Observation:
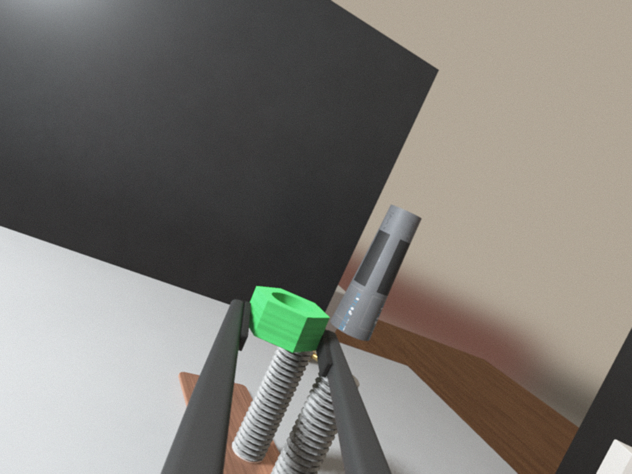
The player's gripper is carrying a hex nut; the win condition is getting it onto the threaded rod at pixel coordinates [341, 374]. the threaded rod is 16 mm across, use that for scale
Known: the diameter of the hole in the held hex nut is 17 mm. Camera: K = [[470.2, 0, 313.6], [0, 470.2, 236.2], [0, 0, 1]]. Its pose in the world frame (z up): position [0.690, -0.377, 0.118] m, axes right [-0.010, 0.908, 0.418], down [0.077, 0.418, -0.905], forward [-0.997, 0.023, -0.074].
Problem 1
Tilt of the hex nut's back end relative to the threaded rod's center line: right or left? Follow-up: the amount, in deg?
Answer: left, 2.5°
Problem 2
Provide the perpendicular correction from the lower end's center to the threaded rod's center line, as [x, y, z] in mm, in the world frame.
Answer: [2.3, 26.8, 0.0]
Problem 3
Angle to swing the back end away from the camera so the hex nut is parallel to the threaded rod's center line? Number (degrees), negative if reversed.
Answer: 0.7
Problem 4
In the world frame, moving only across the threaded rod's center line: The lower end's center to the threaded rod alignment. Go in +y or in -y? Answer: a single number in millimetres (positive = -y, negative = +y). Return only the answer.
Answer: -27
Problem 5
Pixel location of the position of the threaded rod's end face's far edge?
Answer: (342, 368)
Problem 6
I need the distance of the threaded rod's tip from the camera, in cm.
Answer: 18.1 cm
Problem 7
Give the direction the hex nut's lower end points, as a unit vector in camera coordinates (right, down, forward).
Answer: [-0.38, 0.92, 0.08]
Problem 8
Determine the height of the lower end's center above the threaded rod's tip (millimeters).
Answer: 3 mm
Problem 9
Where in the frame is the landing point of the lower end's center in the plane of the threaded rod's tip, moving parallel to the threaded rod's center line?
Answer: (275, 342)
